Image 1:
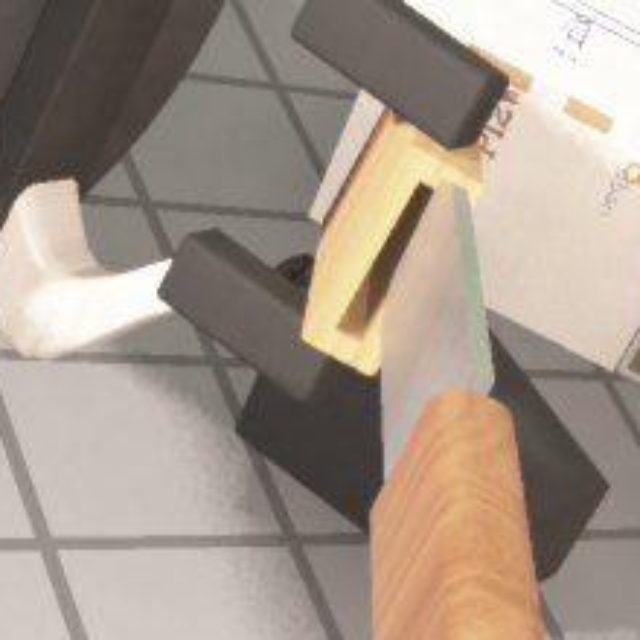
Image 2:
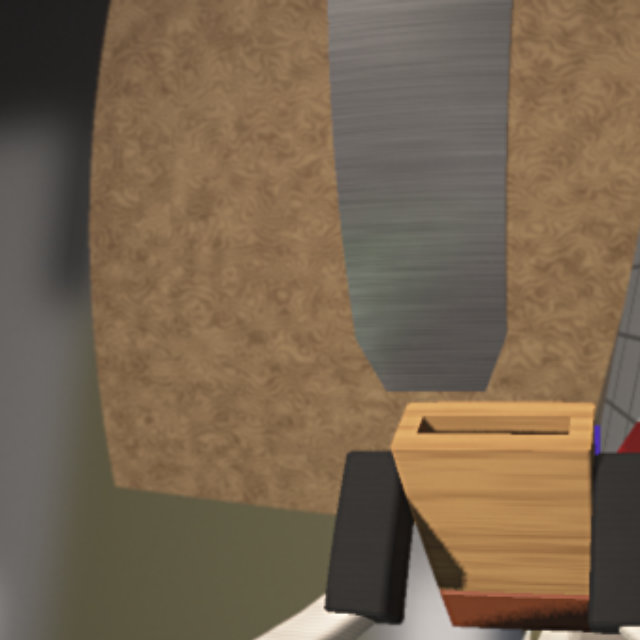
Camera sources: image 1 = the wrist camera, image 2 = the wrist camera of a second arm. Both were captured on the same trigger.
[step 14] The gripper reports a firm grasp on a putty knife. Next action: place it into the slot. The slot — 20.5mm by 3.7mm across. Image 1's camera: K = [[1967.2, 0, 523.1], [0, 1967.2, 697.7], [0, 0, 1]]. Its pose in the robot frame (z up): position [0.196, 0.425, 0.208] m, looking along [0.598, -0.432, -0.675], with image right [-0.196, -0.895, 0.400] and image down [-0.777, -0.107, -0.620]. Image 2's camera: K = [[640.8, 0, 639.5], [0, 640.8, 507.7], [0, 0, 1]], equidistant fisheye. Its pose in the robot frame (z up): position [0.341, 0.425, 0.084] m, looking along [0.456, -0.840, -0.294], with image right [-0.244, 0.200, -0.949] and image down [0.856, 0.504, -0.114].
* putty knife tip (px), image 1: (420, 230)
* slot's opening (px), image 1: (390, 263)
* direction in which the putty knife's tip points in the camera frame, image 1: [-0.08, -0.60, 0.79]
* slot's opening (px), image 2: (492, 424)
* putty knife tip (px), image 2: (436, 389)
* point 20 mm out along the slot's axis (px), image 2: (473, 291)
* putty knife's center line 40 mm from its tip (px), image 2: (418, 66)
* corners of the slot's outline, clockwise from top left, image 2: (422, 416), (570, 416), (568, 434), (416, 434)
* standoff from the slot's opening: 6 mm
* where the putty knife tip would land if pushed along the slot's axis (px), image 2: (443, 423)
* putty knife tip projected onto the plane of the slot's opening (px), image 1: (421, 214)

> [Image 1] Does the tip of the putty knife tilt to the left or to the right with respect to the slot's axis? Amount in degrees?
left, 3°

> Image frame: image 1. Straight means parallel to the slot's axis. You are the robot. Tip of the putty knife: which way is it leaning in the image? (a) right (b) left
b

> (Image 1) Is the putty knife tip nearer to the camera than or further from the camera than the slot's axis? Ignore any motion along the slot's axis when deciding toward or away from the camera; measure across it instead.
nearer

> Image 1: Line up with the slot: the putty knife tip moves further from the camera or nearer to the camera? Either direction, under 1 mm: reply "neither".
further

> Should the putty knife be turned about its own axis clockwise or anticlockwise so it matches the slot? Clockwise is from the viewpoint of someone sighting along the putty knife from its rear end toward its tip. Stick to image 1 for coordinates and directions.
clockwise

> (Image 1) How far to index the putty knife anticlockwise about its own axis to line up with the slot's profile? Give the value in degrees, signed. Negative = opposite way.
-5

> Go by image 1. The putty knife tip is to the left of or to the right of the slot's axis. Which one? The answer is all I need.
right

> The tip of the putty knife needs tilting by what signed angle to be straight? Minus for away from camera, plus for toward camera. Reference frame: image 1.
-5°

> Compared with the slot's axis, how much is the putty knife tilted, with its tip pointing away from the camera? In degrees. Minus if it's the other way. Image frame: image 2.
-4

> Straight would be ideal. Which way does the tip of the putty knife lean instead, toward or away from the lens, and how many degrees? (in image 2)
Toward the lens, 4°
